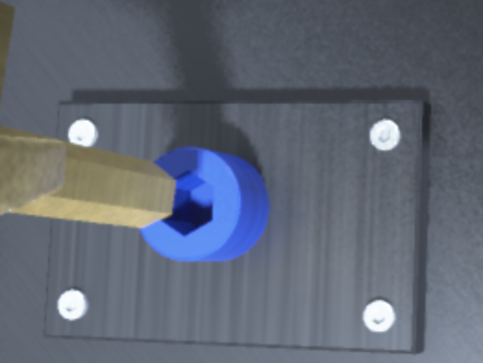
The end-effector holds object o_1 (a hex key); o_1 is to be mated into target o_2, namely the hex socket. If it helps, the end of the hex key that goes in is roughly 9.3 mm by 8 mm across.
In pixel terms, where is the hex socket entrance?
(186,203)
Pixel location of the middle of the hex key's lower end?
(149,194)
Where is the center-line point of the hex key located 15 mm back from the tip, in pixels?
(96,185)
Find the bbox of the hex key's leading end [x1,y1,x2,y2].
[124, 167, 173, 222]
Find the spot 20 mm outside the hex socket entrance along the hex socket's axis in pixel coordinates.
(122,195)
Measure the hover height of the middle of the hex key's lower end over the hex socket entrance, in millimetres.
13 mm
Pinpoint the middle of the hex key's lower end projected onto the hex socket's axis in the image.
(146,198)
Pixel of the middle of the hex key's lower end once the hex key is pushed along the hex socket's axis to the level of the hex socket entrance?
(188,199)
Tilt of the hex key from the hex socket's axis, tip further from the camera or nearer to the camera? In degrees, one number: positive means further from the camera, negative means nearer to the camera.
+0.3
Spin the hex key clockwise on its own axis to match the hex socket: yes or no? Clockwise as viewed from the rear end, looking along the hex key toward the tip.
no
